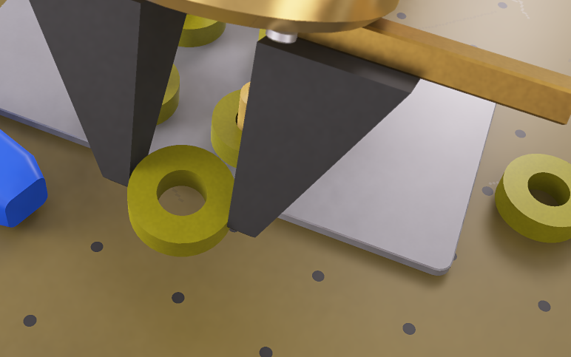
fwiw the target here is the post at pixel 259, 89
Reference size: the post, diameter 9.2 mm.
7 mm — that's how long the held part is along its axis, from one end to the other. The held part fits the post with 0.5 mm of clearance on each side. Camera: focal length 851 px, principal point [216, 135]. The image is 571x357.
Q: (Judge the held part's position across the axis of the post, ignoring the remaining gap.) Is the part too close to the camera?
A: Yes.

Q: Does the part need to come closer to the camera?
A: No.

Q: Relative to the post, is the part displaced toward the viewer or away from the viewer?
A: Toward the viewer

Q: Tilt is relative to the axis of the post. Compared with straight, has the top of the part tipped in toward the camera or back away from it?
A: It has tipped 9 degrees in toward the camera.

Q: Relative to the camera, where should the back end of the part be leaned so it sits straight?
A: Away from the camera

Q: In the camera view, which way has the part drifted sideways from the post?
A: To the left

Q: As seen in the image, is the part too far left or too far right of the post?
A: Too far left
